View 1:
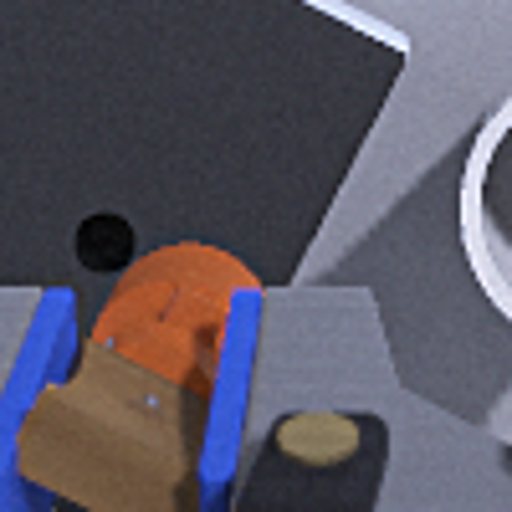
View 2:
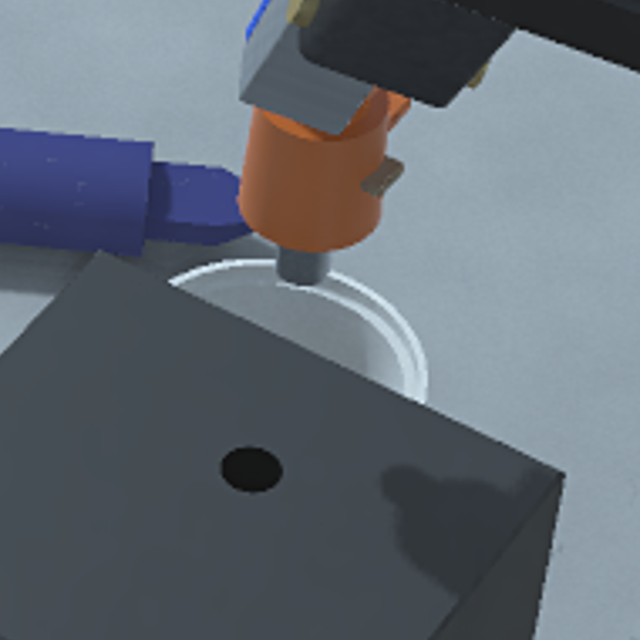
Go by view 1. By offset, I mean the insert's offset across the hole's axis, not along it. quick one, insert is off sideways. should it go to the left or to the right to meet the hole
to the left
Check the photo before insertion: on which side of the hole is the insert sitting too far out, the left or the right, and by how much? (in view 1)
The right, 11.6 mm
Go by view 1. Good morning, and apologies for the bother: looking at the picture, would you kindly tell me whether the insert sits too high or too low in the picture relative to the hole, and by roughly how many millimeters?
Too low, by 3.1 mm
